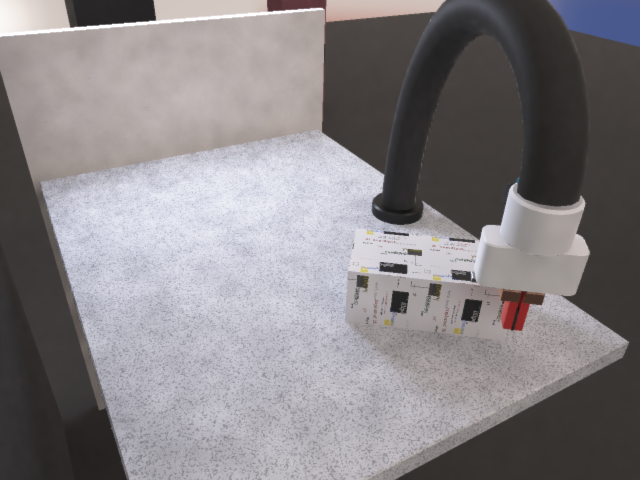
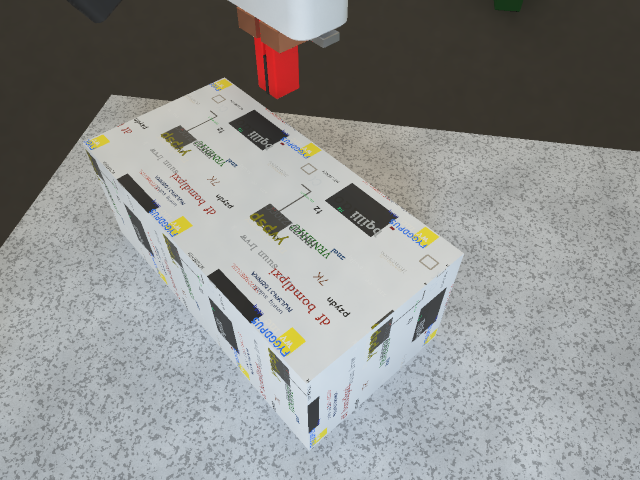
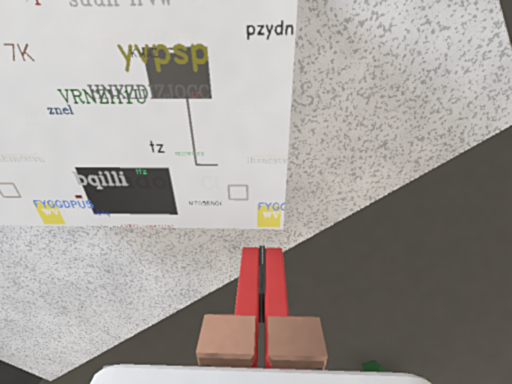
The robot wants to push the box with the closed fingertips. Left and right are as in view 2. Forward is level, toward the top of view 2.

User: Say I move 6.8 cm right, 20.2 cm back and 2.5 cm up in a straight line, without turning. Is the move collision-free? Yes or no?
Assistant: No
